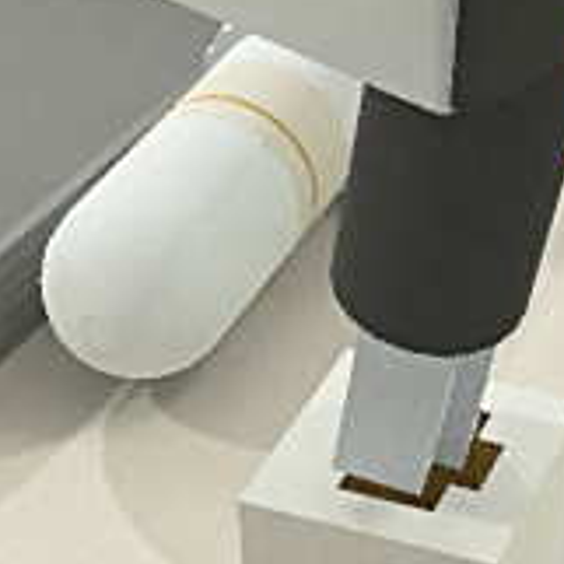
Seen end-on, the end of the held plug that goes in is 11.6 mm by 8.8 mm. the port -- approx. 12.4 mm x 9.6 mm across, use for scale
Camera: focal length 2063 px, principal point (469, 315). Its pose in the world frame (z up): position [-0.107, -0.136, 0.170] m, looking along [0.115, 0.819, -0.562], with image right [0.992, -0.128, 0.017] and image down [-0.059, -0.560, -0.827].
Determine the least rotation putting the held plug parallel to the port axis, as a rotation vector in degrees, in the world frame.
[-14, -7, 0]
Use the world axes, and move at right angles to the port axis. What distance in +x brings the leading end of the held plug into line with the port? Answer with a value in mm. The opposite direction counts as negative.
1
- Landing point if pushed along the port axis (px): (396, 444)
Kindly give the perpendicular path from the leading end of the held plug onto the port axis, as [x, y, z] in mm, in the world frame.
[1.4, -0.8, 0.0]
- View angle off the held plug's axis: 40.3°
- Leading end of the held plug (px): (396, 424)
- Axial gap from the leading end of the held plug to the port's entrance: 2 mm
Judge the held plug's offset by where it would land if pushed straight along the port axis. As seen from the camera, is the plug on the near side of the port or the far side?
far
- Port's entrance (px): (416, 449)
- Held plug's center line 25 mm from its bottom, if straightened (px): (395, 120)
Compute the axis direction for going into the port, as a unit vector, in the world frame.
[0.00, 0.00, -1.00]
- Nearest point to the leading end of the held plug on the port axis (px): (416, 430)
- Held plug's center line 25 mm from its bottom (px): (455, 176)
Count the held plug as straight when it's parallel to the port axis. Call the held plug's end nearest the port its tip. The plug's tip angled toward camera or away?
away
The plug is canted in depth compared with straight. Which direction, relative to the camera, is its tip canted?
Away from the camera
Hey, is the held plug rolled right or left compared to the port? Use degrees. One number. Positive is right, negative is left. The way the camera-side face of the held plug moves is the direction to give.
7.6
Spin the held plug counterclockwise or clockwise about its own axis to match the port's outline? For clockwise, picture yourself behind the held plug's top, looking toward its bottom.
Clockwise
